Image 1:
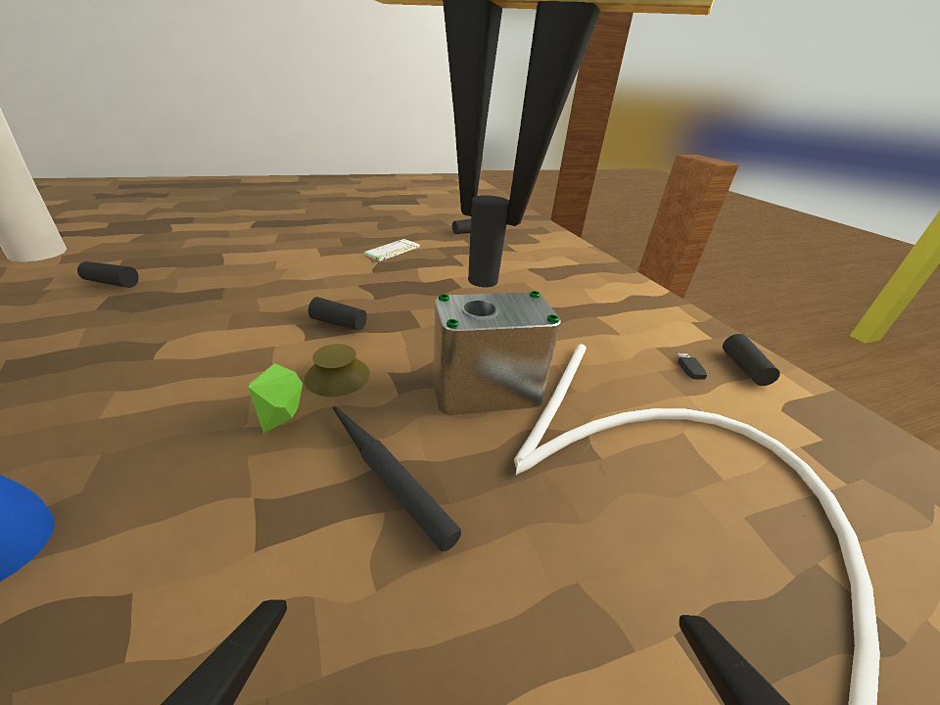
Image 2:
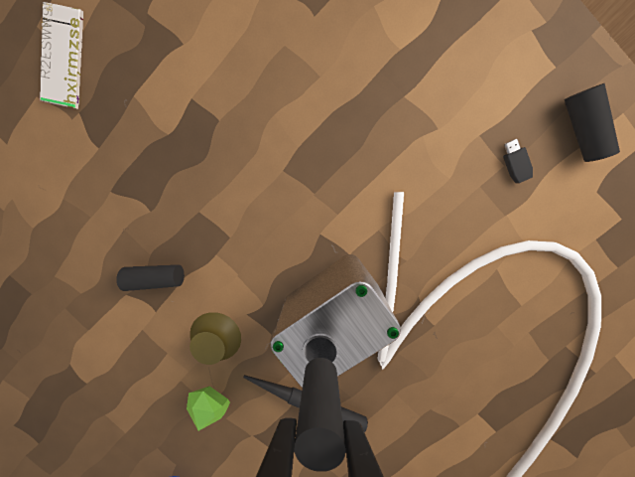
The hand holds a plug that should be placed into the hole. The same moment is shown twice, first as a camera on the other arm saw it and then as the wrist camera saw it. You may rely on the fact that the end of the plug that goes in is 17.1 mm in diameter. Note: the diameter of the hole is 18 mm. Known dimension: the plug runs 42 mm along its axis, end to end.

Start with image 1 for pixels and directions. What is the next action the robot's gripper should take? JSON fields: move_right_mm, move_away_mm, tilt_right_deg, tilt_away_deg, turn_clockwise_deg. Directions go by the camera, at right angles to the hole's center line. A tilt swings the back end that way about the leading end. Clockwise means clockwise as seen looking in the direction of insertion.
{"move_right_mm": -0.2, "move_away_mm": 0.1, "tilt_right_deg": 0, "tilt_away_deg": 0, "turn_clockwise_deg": 0}
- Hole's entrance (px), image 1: x=479, y=308
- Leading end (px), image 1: x=482, y=280
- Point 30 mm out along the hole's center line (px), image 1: x=484, y=257
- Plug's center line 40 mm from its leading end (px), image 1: x=490, y=204
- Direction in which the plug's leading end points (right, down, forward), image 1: [-0.06, 0.82, 0.56]
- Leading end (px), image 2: x=320, y=372
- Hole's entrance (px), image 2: x=320, y=352
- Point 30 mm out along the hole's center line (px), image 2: x=319, y=391
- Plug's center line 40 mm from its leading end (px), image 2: x=319, y=444
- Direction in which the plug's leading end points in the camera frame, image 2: [0.06, -0.18, 0.98]
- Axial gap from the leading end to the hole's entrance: 16.9 mm
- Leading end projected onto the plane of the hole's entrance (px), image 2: x=321, y=352
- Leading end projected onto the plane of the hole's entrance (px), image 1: x=480, y=308
